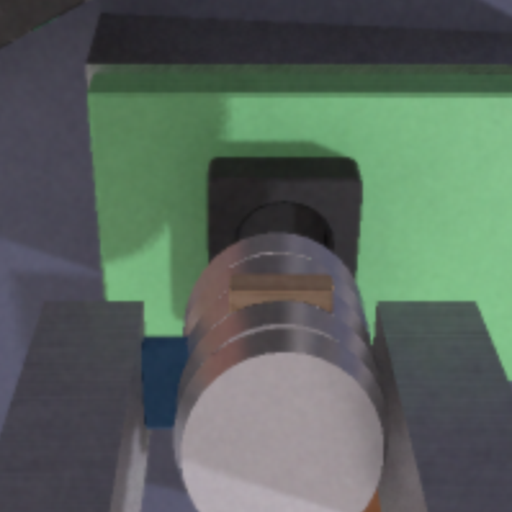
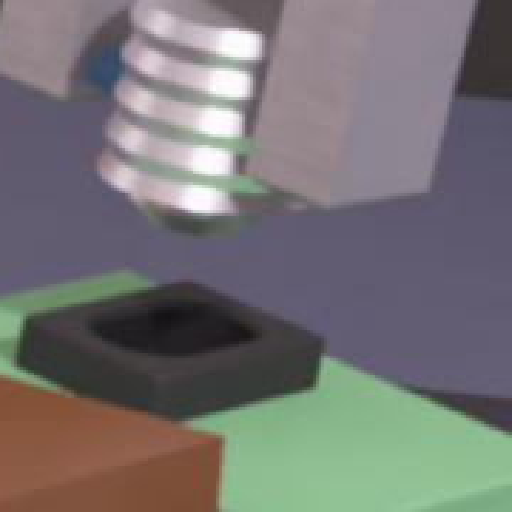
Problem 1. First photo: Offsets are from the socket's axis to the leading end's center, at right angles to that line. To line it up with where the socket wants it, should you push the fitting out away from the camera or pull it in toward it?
Push out

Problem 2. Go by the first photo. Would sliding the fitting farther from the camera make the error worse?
No

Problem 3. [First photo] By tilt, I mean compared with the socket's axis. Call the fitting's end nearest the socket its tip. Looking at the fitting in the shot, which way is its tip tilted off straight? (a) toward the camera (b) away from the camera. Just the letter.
b

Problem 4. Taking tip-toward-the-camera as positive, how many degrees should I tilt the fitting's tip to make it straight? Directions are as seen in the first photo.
2 degrees

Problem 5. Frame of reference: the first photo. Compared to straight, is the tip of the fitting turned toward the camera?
No

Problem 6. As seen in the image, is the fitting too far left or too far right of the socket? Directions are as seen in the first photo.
Too far left

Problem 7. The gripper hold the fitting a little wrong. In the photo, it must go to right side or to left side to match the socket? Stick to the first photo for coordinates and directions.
Right side
